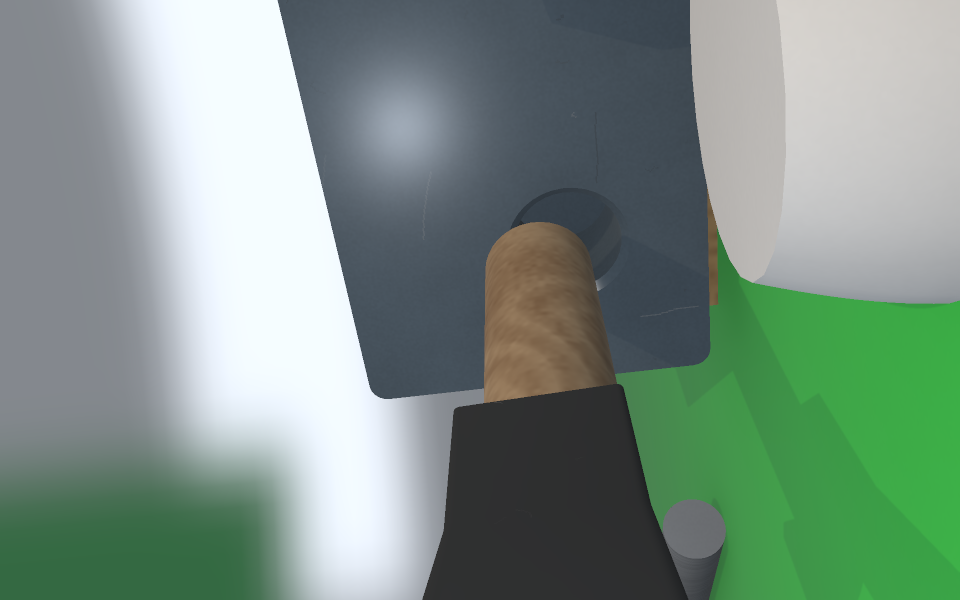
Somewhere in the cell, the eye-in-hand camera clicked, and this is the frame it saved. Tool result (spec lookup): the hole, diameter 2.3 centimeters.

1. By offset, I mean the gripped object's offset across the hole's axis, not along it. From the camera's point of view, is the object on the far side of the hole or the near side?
The near side
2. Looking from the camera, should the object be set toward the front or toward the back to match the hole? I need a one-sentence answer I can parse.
It should be set toward the back.
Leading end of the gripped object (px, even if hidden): (538, 266)
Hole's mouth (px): (568, 245)
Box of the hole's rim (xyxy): [515, 195, 622, 292]
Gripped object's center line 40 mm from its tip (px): (548, 376)
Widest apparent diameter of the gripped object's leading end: 86 px
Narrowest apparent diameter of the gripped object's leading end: 75 px
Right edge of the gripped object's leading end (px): (580, 260)
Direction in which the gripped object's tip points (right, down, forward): [0.00, -0.49, 0.87]
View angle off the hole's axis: 26 deg
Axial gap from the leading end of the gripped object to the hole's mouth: 10.7 mm
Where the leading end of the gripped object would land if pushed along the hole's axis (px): (535, 243)
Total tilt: 0 deg
